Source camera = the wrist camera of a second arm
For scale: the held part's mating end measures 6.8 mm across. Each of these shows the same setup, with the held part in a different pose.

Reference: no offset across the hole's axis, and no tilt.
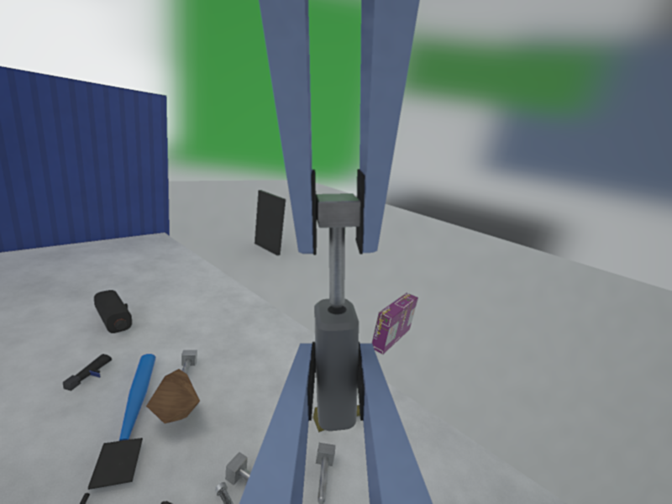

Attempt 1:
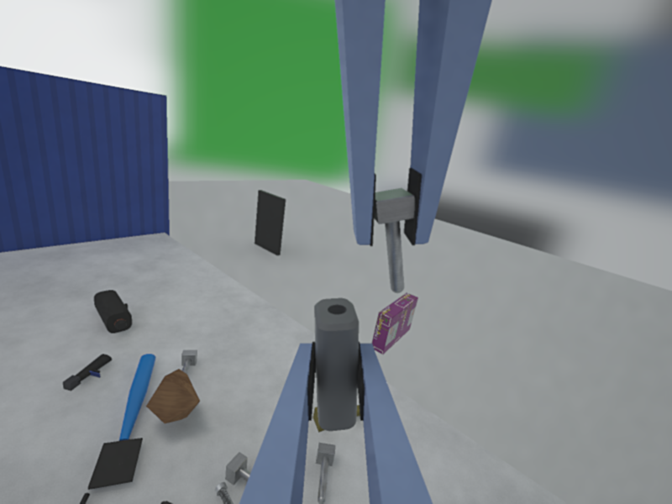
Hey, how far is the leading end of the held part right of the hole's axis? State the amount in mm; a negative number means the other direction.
27.8

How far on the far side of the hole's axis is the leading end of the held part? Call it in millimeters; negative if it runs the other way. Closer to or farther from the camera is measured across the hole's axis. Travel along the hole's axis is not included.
18.8

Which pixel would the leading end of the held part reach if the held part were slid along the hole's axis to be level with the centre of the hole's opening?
(397, 293)

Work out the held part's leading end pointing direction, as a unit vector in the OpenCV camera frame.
[0.14, 0.91, 0.39]

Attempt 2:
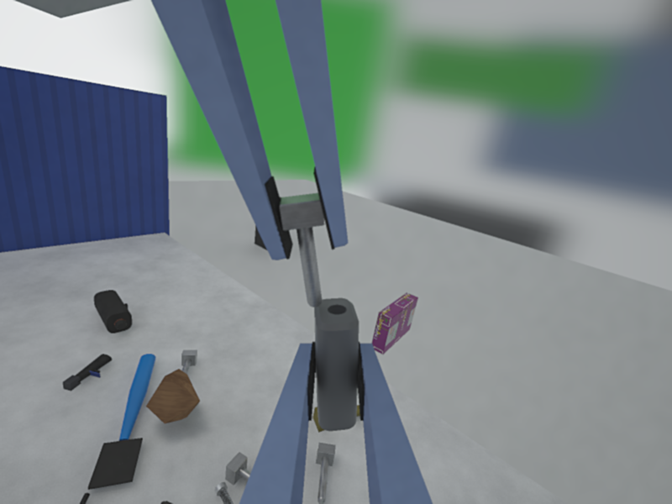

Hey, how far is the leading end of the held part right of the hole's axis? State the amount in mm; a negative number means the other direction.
-9.7

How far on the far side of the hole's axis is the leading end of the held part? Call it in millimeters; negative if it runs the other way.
1.9

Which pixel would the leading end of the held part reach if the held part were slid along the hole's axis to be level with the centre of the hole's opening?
(315, 307)

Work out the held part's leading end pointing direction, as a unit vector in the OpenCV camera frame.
[0.10, 0.93, 0.36]

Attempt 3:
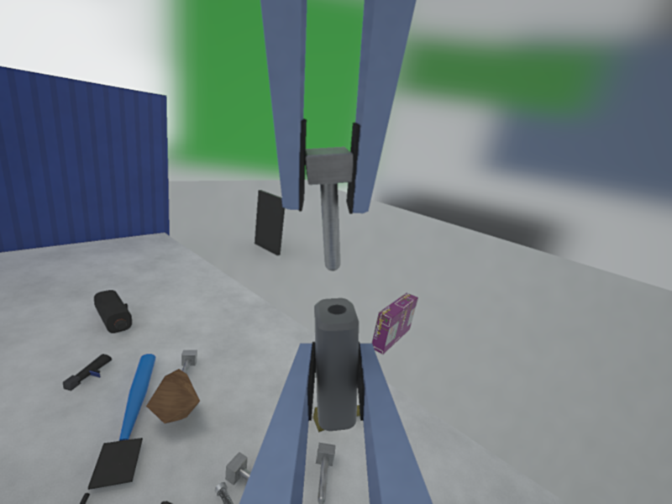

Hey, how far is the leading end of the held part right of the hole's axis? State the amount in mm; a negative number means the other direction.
-1.8

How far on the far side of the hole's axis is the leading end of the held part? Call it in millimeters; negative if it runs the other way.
-0.1

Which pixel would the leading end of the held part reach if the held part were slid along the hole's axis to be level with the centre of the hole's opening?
(333, 309)

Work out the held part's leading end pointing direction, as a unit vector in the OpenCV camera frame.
[0.04, 0.90, 0.43]

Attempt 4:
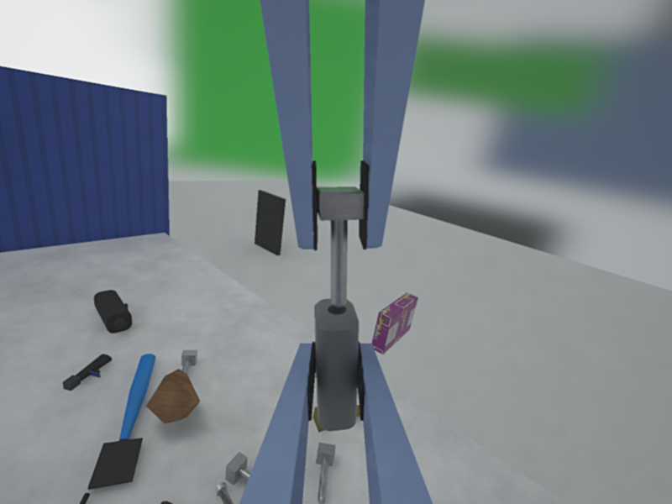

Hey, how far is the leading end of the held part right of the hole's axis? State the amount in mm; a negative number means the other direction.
0.7

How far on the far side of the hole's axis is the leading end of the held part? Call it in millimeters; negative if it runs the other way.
-6.3

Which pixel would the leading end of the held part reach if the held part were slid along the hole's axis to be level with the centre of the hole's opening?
(338, 317)

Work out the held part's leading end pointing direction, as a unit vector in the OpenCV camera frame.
[0.00, 0.95, 0.31]

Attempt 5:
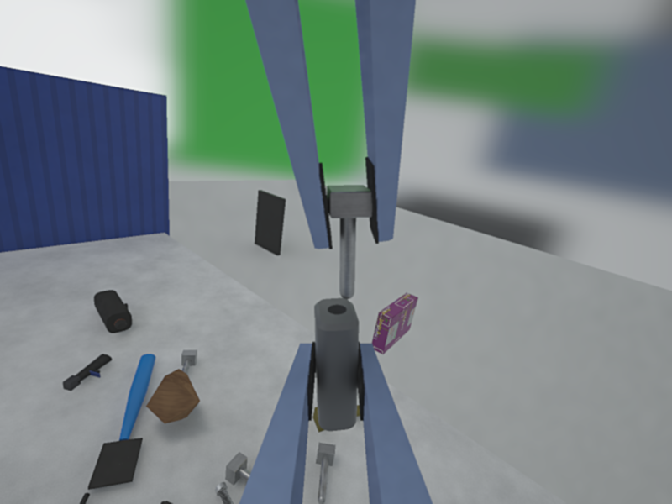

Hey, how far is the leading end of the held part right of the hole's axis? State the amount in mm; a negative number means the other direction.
4.4

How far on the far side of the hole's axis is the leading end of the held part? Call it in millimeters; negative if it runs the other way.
2.4

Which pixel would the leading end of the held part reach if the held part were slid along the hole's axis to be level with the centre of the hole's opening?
(347, 306)

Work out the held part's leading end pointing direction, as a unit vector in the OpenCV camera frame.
[0.00, 0.94, 0.35]

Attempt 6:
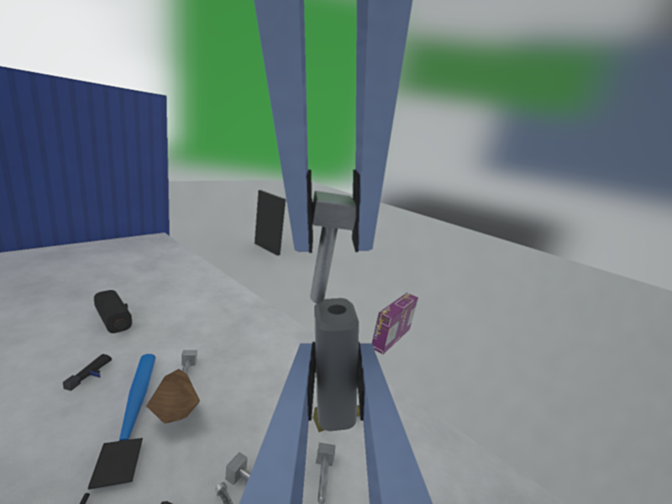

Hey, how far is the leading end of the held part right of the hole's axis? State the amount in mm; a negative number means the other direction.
-9.3

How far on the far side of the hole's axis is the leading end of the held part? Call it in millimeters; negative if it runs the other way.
4.6

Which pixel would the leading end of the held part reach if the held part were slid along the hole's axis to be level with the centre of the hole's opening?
(316, 304)

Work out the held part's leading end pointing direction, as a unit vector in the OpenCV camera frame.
[-0.18, 0.91, 0.39]

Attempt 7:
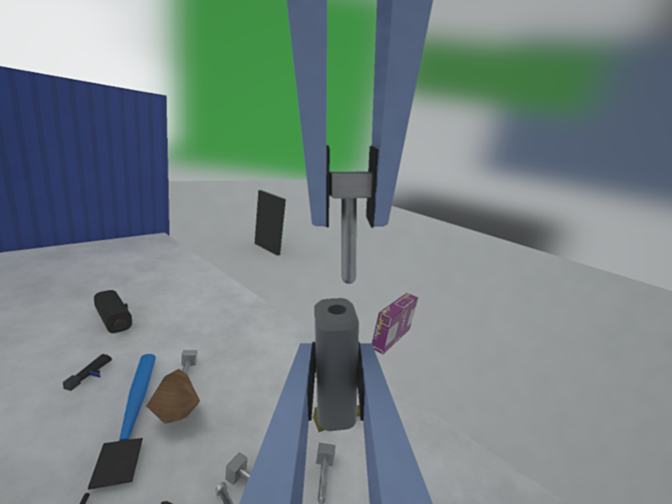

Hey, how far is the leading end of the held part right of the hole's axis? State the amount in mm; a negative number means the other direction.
5.2

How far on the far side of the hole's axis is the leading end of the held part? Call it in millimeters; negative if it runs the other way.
6.0

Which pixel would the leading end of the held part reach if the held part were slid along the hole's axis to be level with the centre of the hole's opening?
(348, 302)

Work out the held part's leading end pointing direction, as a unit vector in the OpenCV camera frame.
[0.01, 0.97, 0.26]
